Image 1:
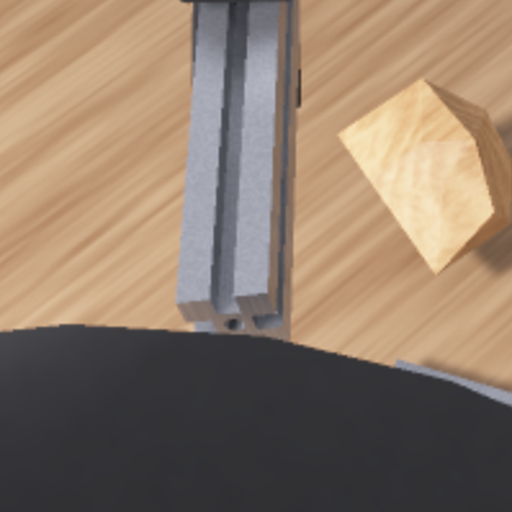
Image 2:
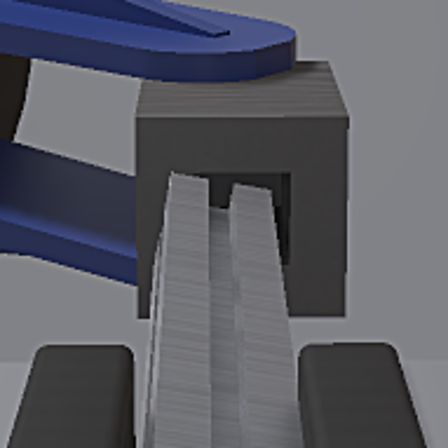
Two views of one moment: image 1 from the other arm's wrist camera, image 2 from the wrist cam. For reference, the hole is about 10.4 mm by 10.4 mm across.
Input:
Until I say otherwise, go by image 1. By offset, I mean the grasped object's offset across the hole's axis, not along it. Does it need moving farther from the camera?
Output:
Yes.
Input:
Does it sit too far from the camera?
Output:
No.
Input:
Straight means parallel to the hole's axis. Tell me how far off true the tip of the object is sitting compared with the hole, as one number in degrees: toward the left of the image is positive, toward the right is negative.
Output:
2°
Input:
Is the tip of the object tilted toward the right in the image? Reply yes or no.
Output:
no
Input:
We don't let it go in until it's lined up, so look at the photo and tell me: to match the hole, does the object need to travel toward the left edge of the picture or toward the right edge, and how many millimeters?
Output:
Toward the right edge, 3 mm
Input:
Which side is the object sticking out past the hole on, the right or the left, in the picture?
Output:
left
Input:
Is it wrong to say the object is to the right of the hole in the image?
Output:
Yes
